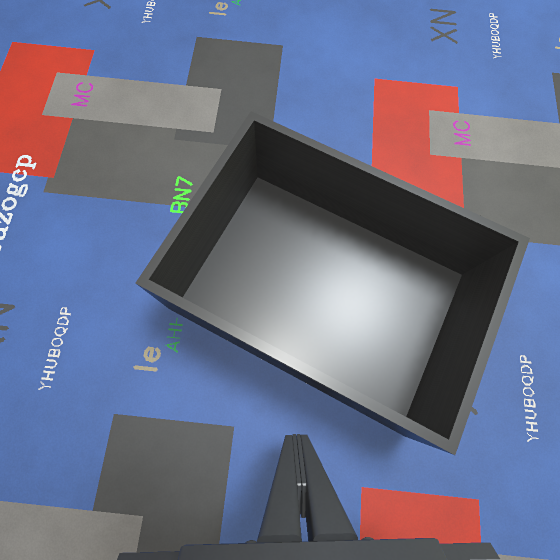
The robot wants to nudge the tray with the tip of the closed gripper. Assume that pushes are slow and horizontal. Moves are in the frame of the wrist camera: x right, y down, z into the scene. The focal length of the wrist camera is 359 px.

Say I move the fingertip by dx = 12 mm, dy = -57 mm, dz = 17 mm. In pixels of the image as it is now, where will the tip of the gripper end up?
[318, 315]

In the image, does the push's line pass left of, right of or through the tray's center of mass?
Through it

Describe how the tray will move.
It slides along with almost no turn.

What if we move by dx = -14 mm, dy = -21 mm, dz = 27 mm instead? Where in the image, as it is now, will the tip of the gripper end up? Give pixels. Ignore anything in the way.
[266, 383]

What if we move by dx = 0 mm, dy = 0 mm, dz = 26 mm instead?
[293, 424]
